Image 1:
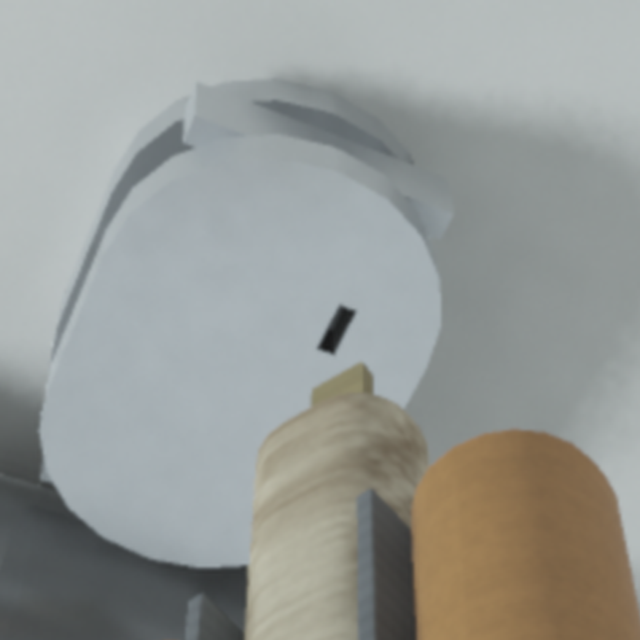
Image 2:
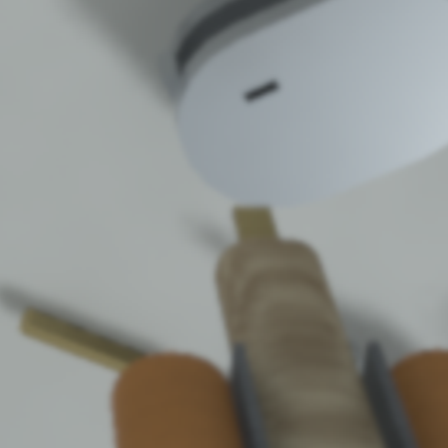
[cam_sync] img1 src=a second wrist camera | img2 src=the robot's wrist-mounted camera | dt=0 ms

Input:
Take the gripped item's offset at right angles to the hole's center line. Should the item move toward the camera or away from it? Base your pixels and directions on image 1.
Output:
away

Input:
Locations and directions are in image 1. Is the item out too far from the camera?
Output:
No

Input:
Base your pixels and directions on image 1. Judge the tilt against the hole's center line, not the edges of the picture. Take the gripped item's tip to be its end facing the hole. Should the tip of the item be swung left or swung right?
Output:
It should be swung left.

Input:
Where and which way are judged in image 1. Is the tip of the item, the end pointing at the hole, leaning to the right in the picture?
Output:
Yes

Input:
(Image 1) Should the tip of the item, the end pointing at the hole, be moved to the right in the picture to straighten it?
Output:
No

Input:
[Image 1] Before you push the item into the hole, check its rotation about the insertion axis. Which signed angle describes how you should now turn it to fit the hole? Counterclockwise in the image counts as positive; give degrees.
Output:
+32.7°

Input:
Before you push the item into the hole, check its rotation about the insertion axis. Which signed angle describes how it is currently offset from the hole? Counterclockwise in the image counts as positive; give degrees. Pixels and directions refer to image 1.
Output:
-32.7°
